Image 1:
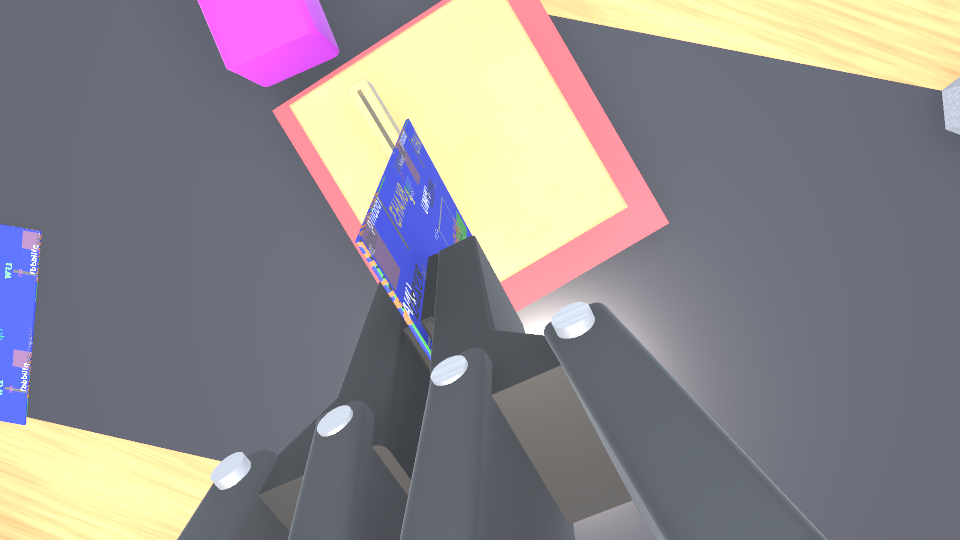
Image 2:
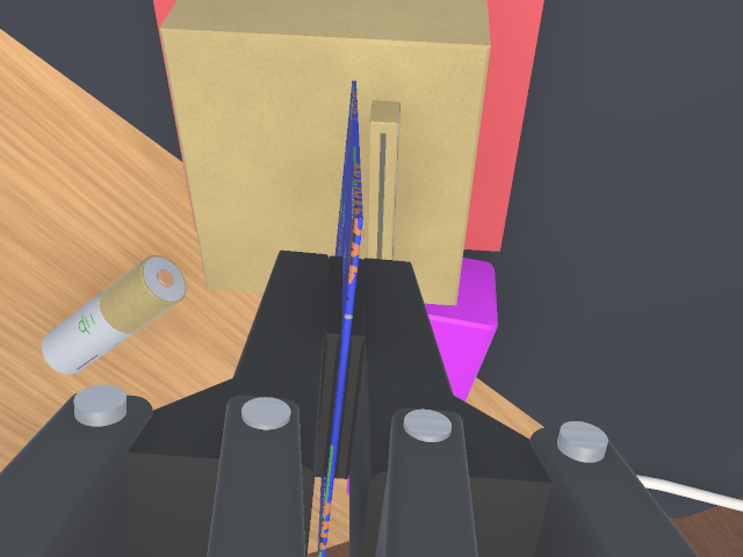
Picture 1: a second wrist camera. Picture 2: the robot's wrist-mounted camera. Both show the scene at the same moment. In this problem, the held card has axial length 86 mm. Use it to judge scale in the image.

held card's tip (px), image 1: [454, 206]
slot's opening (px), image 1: [405, 168]
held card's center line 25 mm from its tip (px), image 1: [454, 239]
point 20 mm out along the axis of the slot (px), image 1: [392, 163]
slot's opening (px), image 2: [380, 224]
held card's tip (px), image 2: [342, 201]
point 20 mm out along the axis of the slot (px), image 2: [374, 277]
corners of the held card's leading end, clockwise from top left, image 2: [351, 86], [355, 87], [334, 302], [330, 302]
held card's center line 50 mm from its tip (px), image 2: [339, 297]
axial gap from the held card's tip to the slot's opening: 15 mm
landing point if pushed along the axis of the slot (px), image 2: [348, 162]
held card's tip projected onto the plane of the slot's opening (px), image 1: [460, 207]

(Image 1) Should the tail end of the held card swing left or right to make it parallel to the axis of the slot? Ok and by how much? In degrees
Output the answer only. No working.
left, 5°

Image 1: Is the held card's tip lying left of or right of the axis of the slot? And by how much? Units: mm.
right, 16 mm

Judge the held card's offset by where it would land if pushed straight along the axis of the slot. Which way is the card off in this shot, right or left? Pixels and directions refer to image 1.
It's off to the right.

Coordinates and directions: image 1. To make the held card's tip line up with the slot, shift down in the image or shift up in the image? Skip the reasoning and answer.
up

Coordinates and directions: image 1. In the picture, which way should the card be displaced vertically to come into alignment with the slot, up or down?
Up

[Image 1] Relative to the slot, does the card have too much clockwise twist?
Yes.

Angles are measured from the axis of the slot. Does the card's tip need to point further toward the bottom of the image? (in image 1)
Yes

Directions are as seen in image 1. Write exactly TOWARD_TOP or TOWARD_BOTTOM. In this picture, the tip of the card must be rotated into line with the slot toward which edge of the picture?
TOWARD_BOTTOM

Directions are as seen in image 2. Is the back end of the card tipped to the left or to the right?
right
